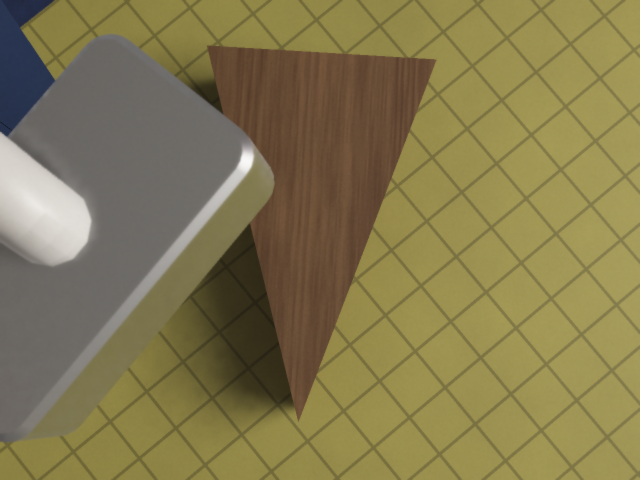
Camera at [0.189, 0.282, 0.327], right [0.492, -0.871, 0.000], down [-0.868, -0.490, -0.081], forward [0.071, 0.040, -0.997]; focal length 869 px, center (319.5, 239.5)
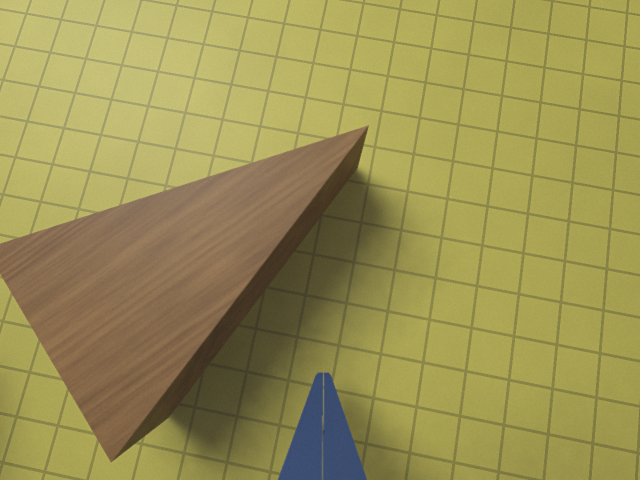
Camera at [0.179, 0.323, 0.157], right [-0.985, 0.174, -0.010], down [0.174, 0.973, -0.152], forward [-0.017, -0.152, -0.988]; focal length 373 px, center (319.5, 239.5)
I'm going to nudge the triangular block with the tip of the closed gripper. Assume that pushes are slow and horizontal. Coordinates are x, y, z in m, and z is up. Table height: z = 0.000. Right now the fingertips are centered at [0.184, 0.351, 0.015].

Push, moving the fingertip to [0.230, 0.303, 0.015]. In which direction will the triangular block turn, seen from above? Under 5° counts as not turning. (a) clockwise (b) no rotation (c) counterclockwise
b

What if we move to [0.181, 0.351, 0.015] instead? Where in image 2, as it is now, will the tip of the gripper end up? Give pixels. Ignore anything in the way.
[330, 375]

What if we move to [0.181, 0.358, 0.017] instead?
[336, 397]

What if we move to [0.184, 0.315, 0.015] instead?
[306, 280]
